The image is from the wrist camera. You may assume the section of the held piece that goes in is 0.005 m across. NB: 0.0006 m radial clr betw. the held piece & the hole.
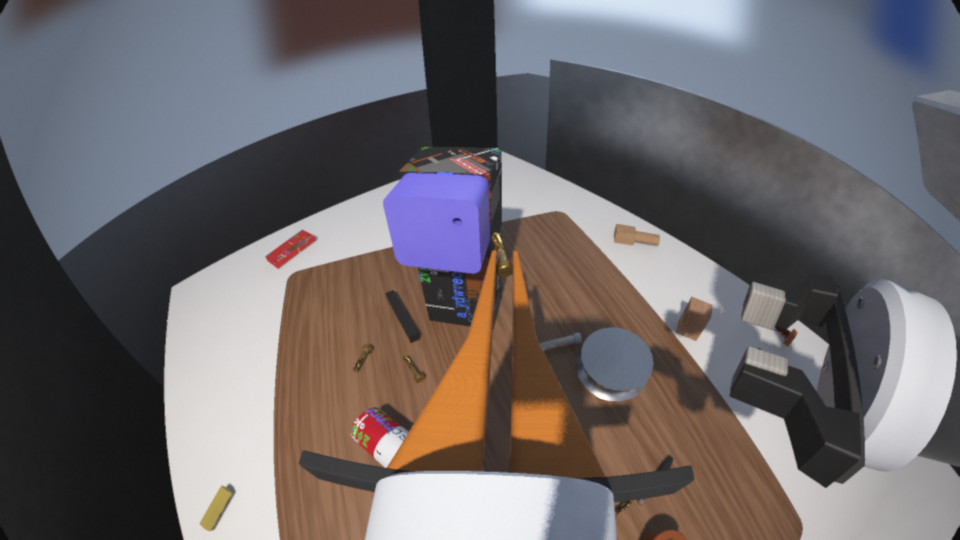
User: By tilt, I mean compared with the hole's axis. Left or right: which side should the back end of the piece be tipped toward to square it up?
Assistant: Left
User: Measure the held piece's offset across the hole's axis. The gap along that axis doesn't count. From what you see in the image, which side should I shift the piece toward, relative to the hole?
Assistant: The left
